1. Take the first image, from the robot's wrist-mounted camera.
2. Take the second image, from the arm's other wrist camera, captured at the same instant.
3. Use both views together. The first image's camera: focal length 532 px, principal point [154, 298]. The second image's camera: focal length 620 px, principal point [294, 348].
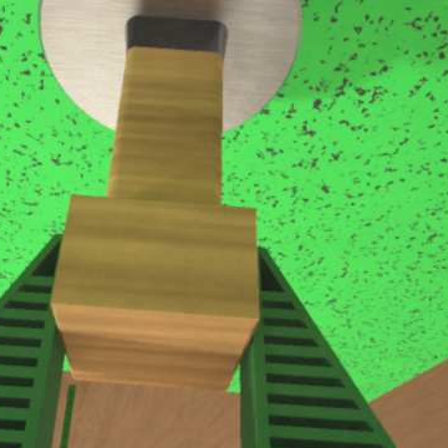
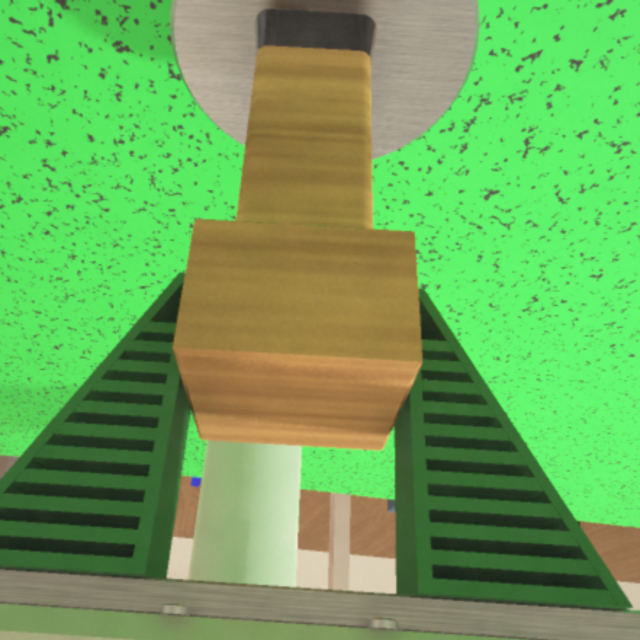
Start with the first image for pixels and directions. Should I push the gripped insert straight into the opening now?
Yes. It's lined up and straight, so push it straight in.
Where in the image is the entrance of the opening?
[175, 52]
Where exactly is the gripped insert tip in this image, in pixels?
[173, 77]
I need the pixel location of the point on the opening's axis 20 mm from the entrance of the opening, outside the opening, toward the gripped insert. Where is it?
[172, 90]
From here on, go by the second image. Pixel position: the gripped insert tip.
[312, 81]
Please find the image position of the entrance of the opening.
[314, 52]
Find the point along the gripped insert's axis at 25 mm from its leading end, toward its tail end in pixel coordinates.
[308, 142]
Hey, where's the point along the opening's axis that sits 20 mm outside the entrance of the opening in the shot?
[311, 97]
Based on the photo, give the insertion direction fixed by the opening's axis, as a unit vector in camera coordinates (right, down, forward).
[0.06, -0.87, 0.49]
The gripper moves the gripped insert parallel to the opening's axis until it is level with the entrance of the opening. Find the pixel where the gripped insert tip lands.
[314, 52]
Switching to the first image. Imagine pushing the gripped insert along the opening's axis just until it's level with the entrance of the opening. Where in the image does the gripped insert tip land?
[175, 52]
